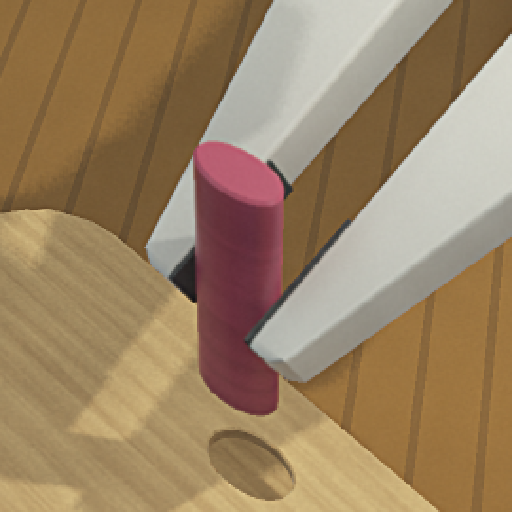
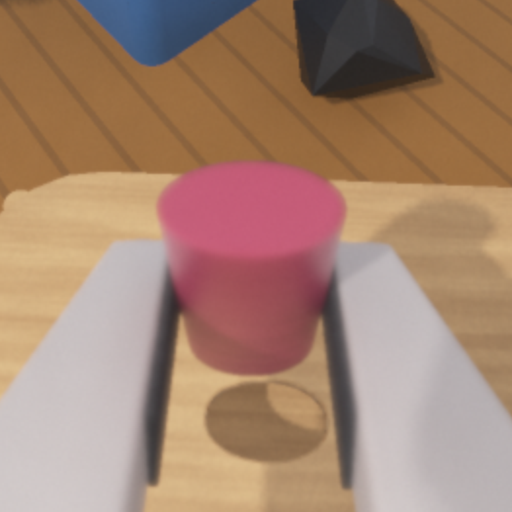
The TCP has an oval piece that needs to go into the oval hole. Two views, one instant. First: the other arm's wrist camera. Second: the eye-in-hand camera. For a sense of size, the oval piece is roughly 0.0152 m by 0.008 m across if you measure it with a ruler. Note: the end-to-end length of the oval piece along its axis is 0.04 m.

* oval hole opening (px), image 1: (250, 463)
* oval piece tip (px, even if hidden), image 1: (238, 386)
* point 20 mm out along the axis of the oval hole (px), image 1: (248, 374)
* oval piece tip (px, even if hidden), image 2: (250, 341)
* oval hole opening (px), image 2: (266, 418)
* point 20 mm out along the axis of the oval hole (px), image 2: (272, 384)
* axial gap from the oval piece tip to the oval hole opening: 22.4 mm
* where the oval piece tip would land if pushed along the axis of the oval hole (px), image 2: (248, 385)
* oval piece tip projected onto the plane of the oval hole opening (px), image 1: (241, 486)

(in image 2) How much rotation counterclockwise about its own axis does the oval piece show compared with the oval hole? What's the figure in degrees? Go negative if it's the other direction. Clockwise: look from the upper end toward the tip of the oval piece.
1

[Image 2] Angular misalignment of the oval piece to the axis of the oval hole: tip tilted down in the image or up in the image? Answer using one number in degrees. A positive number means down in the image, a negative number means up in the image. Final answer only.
-1

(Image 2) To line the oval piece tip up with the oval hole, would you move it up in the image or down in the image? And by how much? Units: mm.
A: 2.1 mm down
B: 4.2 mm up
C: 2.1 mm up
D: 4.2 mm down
D

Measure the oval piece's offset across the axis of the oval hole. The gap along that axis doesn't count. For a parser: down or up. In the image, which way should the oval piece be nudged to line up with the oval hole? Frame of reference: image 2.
down
